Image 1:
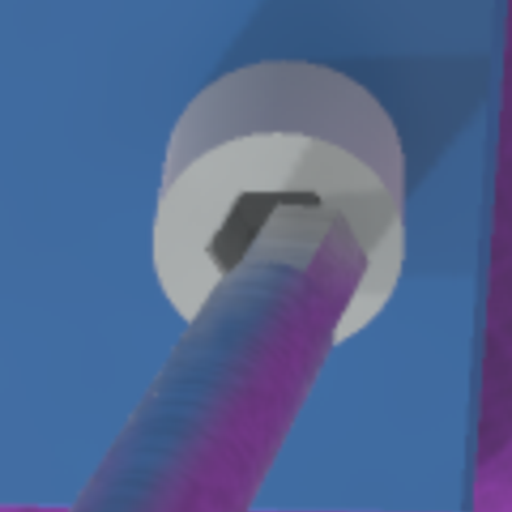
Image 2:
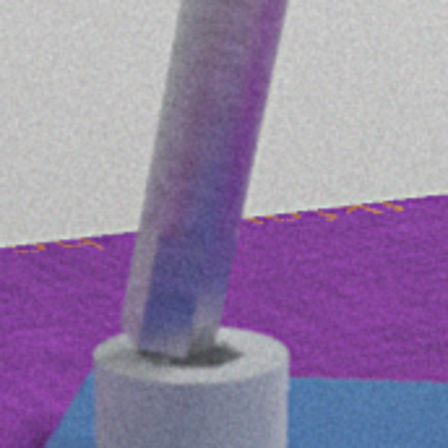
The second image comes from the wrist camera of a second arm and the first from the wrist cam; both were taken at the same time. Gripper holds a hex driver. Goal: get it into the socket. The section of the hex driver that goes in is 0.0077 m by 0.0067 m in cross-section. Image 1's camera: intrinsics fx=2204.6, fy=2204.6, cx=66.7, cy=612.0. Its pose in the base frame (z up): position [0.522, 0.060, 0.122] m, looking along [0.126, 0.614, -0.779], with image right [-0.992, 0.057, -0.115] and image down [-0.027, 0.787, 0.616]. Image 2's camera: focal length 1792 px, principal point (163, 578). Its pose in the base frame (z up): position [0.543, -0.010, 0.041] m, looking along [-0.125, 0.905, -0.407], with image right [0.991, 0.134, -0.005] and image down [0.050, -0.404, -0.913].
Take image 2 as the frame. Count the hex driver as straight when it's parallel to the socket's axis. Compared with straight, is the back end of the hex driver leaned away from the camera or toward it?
Toward the camera

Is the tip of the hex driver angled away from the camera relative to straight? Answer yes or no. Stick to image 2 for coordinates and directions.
yes

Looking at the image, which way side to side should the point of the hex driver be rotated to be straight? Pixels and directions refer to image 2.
Right

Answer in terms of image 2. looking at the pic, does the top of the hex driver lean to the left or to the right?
right

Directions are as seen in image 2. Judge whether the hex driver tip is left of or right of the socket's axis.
Left

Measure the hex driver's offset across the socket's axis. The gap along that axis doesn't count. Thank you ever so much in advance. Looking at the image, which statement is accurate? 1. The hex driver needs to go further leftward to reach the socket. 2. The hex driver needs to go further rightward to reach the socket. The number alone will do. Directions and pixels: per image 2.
2
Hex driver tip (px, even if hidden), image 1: (309, 254)
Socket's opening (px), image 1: (277, 248)
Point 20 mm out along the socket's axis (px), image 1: (262, 425)
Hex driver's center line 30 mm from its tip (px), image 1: (174, 487)
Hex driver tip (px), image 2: (166, 342)
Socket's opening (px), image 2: (191, 353)
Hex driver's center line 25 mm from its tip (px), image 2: (228, 31)
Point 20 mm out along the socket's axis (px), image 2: (191, 98)
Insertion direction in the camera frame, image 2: [0.01, 0.91, 0.41]
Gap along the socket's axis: 0.8 mm
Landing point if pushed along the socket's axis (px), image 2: (166, 352)
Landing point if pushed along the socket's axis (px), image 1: (309, 248)
